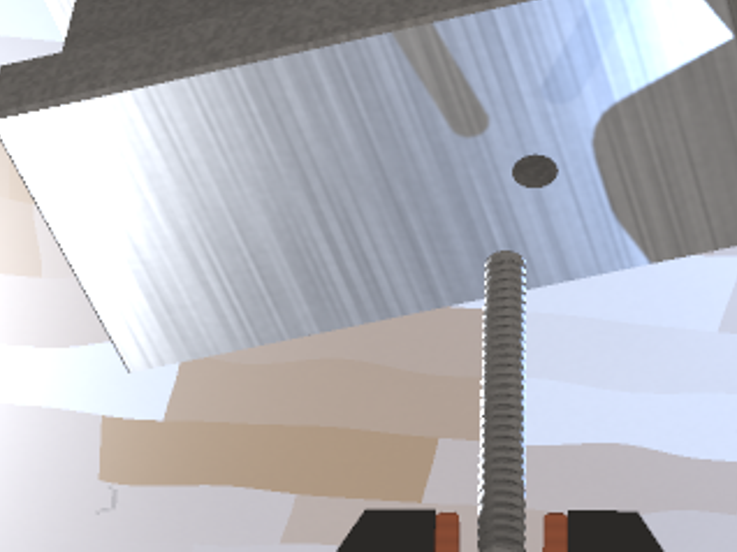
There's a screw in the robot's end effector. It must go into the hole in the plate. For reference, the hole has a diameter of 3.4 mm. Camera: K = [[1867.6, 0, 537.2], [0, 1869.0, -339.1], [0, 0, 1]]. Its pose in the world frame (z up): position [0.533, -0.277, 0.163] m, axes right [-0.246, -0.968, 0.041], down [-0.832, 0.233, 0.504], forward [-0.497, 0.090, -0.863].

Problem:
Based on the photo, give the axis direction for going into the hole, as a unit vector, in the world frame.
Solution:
[0.00, 0.00, -1.00]
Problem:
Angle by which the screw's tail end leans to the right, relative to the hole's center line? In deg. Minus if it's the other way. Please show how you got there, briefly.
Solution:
Tip at x=505, y=263
20 mm back along its center line: x=501, y=522
If it were straight, that would be at x=514, y=519
The difference has a component of 12.7 px to the left
At about 16.34 px/mm, that's 12.7 / 16.34 = 0.8 mm
Its tail end leans asin(0.8 / 20) = 2° that way, so its tip points to the right
Final answer: -2
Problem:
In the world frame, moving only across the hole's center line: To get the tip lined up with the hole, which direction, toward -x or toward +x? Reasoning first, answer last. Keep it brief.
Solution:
Move to the right ≈ 2.4 mm, along [-0.22, -0.98, 0.00]
Move further from the camera ≈ -1.2 mm, along [-0.98, 0.22, 0.00]
x: 2.4 × -0.22 + -1.2 × -0.98 = 0.6 mm
Final answer: +x
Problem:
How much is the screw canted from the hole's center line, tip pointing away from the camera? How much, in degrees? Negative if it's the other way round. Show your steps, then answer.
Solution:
Tip at x=505, y=263
20 mm back along its center line: x=501, y=522
If it were straight, that would be at x=514, y=519
The difference has a component of 2.9 px further from the camera
At about 10.32 px/mm, that's 2.9 / 10.32 = 0.3 mm
Its tail end leans asin(0.3 / 20) = 1° that way, so its tip points nearer to the camera
Final answer: -1
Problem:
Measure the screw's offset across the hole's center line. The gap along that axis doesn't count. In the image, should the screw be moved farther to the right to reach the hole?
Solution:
Yes
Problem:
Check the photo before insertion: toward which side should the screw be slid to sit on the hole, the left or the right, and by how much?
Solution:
The right, 2.4 mm
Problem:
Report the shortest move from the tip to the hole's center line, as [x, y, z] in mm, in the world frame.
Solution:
[0.6, -2.6, 0.0]
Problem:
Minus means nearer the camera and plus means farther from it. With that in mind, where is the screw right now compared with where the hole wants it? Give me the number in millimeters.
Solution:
+1.2 mm
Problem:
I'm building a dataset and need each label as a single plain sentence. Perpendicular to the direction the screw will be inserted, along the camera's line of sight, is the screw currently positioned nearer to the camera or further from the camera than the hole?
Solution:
It is positioned further from the camera.
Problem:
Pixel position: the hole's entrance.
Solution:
x=535, y=171
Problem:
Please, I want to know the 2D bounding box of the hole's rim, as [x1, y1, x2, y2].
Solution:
[512, 154, 557, 188]
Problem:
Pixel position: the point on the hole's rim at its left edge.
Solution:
x=512, y=172
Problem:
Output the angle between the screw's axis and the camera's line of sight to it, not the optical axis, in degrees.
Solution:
49°
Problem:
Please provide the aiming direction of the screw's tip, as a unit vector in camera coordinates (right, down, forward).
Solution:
[0.00, -0.52, 0.86]
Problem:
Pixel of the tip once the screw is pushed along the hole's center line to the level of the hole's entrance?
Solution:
x=502, y=184
